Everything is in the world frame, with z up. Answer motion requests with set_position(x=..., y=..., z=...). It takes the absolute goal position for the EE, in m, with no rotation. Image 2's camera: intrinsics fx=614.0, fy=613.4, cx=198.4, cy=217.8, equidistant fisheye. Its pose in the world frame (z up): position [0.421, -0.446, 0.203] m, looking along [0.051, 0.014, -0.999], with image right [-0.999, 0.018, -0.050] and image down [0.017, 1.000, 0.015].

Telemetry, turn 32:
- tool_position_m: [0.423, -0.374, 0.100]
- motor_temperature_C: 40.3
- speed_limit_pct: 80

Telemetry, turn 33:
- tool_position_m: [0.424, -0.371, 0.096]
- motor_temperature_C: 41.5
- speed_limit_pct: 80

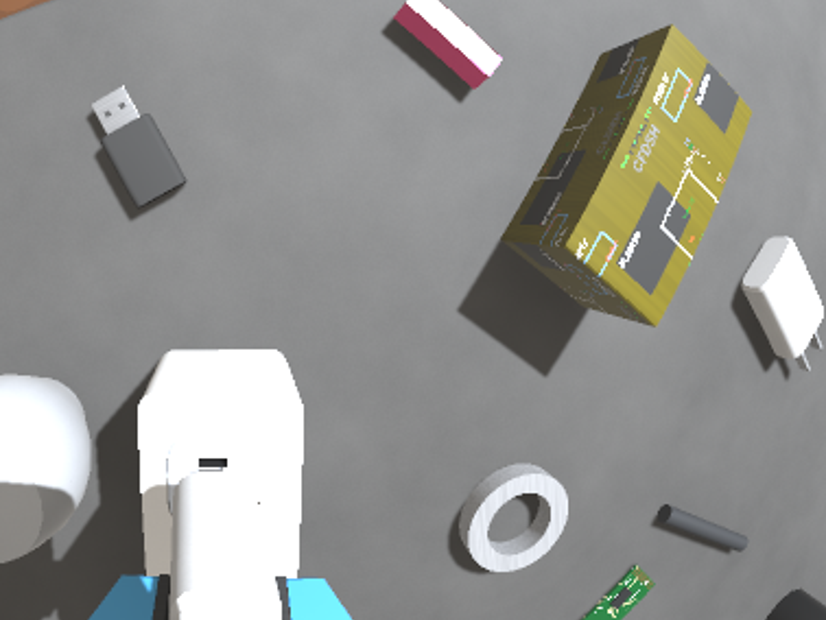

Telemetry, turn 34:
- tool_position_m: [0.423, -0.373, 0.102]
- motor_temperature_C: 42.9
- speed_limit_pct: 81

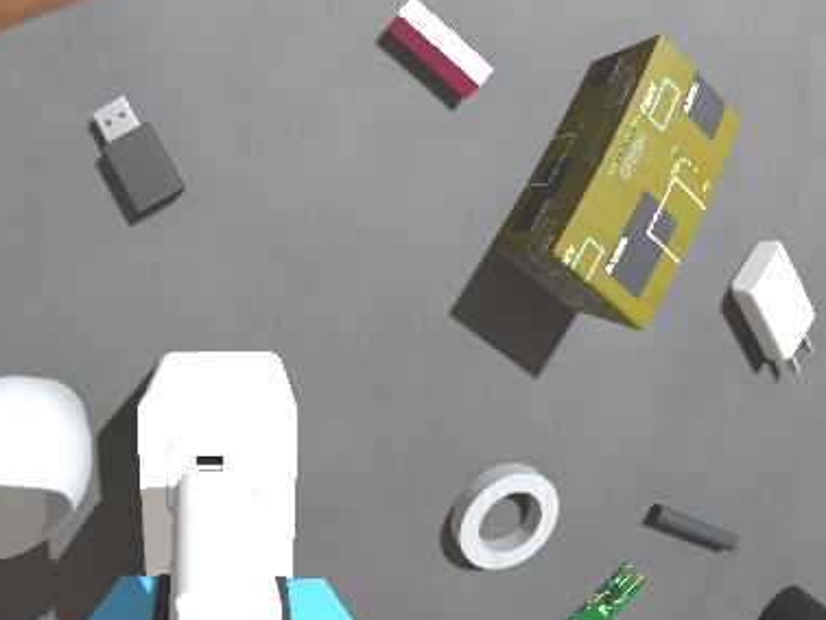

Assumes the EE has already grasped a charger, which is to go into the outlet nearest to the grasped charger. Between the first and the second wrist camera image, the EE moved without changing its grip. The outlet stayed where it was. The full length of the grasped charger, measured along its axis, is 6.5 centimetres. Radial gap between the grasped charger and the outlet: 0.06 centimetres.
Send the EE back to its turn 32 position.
set_position(x=0.423, y=-0.374, z=0.100)
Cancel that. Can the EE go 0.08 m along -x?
set_position(x=0.343, y=-0.373, z=0.102)
